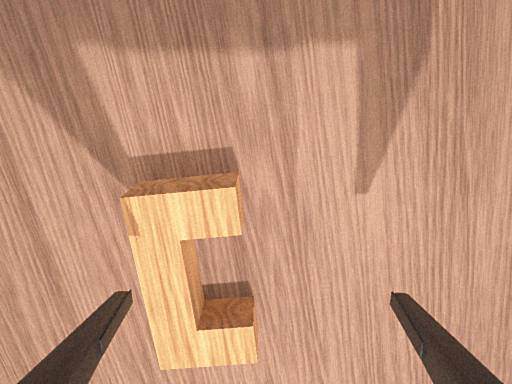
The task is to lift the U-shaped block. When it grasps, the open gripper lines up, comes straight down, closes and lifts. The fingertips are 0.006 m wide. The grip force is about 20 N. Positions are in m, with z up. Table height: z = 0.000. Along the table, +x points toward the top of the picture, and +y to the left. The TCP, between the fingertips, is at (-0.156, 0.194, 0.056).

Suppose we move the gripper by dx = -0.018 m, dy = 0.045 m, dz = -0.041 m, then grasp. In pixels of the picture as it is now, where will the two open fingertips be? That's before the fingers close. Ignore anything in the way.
(76, 279) and (269, 280)

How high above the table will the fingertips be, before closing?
0.015 m

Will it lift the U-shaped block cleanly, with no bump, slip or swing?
Yes.
